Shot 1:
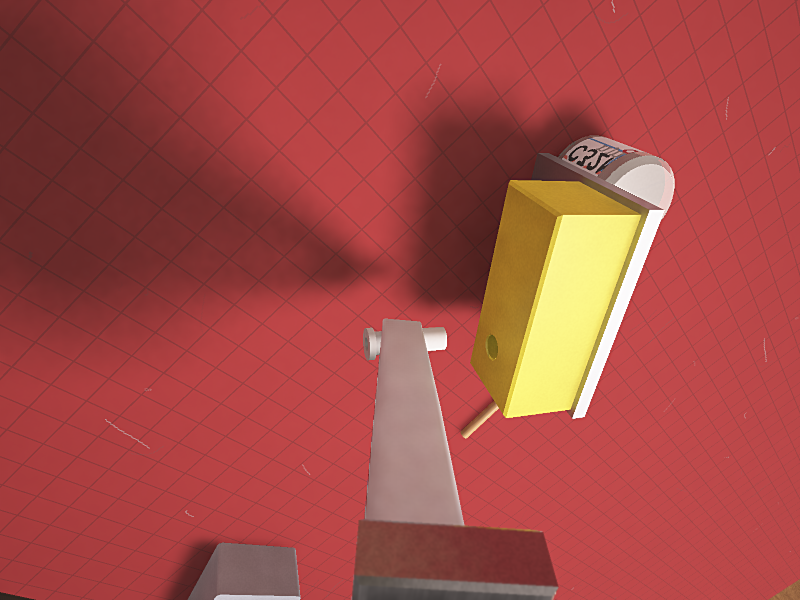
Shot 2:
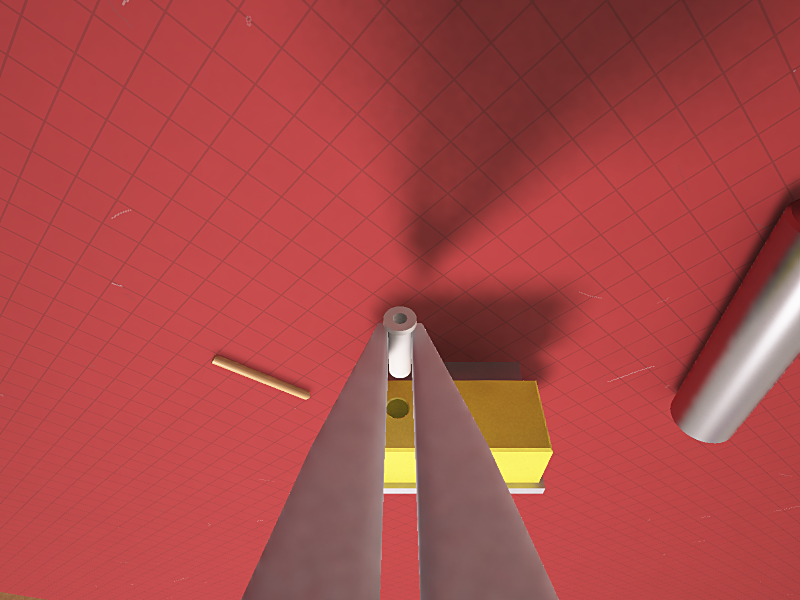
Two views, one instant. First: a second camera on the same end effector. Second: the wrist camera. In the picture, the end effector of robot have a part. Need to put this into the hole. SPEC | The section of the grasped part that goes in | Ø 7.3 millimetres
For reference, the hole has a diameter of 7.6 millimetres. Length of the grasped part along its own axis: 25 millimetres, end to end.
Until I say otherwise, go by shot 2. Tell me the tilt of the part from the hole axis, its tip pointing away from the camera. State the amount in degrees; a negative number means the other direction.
0
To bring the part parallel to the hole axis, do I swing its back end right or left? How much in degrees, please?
0°
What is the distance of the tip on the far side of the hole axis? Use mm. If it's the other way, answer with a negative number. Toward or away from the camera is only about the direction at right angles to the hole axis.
5.7
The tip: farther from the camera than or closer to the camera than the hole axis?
farther
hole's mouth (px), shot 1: (491, 347)
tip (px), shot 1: (442, 338)
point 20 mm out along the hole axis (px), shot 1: (432, 352)
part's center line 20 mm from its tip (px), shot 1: (382, 342)
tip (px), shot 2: (400, 369)
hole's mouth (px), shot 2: (397, 407)
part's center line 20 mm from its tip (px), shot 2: (400, 329)
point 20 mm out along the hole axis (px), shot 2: (397, 373)
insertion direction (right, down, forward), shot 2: [0.00, 0.70, 0.71]
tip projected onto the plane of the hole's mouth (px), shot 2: (400, 393)
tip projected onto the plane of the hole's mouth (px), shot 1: (484, 334)
